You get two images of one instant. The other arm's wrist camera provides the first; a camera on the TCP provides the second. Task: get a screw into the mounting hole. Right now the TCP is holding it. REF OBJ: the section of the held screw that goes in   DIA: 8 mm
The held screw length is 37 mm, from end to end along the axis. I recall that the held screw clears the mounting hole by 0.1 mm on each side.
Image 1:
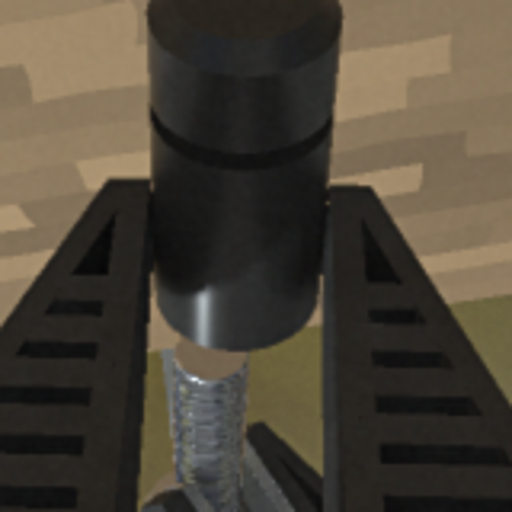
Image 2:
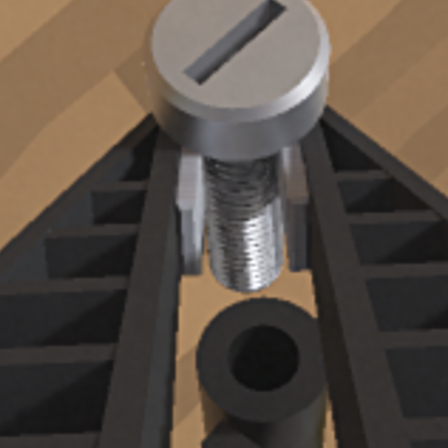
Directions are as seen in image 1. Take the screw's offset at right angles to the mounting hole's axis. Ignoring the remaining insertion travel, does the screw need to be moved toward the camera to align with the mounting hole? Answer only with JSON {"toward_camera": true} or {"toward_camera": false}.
{"toward_camera": true}
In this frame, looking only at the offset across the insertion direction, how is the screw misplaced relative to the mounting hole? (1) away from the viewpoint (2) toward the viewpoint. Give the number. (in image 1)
1
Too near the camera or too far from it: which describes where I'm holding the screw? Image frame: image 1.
Too far from it.
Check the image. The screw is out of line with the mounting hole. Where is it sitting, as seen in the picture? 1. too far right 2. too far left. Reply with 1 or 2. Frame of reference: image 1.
2
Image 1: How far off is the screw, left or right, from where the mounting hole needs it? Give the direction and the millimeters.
2 mm left
